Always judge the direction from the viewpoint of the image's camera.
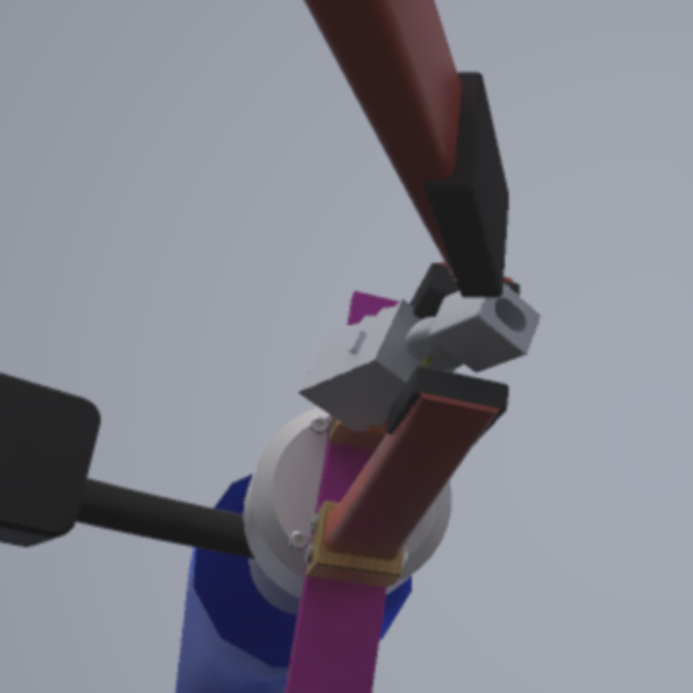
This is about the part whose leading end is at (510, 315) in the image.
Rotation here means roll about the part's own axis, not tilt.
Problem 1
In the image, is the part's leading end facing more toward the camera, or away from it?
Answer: toward
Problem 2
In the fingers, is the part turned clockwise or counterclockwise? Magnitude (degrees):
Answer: clockwise, 15.8 degrees
